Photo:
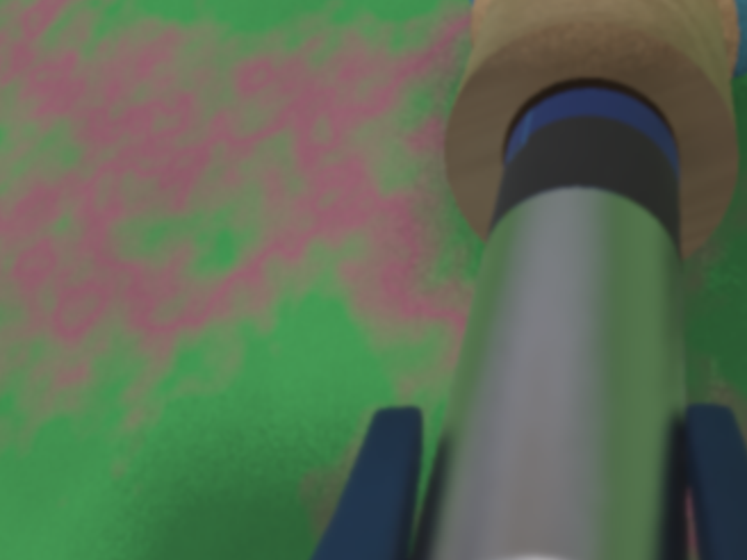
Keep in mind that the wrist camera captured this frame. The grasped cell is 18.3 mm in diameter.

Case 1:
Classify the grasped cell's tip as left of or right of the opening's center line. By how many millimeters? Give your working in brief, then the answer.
Tip at (592, 166), opening at (590, 159)
Gap along the axis ≈ 5.1 mm
Pushed straight in, it lands at (594, 144)
Its miss has a component of 2.9 px right
Scale that way ≈ 9.11 px/mm
Offset = 2.9 / 9.11 = 0.3 mm
Answer: 0.3 mm right
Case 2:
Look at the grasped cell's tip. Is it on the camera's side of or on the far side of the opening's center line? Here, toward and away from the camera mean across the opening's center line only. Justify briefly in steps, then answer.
Tip at (592, 166), opening at (590, 159)
Gap along the axis ≈ 5.1 mm
Pushed straight in, it lands at (594, 144)
Its miss has a component of 15.0 px towards the camera
Scale that way ≈ 8.2 px/mm
Offset = 15.0 / 8.2 = 1.8 mm
Answer: Camera's side
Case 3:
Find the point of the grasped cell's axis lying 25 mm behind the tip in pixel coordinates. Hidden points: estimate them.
(578, 301)
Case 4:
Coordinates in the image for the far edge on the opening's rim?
(582, 236)
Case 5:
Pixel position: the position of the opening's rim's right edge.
(679, 168)
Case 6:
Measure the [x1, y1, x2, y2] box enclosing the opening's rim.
[501, 77, 679, 237]
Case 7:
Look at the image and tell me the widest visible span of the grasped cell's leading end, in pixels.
172
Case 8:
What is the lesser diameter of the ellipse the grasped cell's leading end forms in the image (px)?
154
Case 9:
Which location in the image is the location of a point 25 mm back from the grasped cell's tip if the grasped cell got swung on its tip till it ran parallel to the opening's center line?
(578, 301)
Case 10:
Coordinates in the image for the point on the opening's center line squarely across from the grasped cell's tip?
(587, 181)
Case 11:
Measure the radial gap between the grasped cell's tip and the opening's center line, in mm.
1.9
